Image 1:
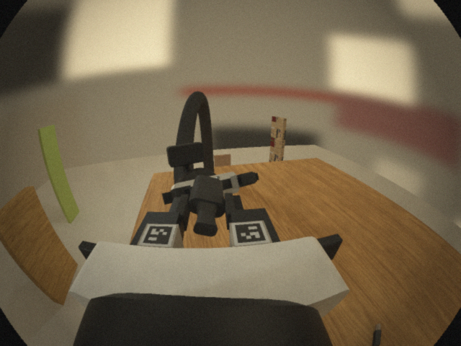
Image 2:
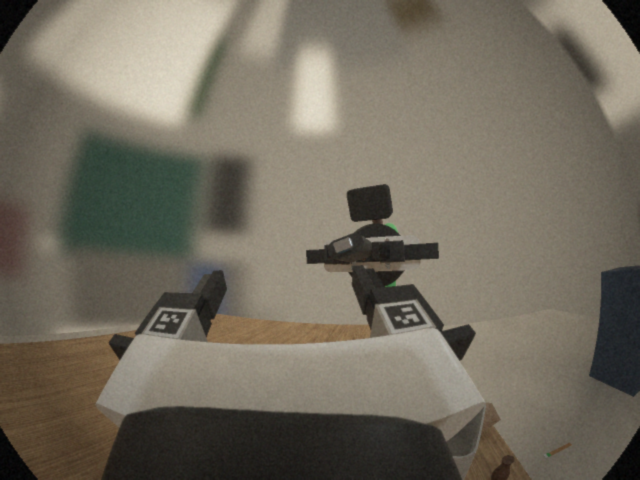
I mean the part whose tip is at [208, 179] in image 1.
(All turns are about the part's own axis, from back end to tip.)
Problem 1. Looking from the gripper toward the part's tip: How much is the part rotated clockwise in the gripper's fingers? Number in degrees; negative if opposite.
17
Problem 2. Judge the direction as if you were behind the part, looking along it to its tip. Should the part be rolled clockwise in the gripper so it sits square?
no
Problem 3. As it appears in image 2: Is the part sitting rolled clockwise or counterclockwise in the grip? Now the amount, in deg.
17° counterclockwise
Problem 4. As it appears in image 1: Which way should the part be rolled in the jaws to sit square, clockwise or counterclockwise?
counterclockwise
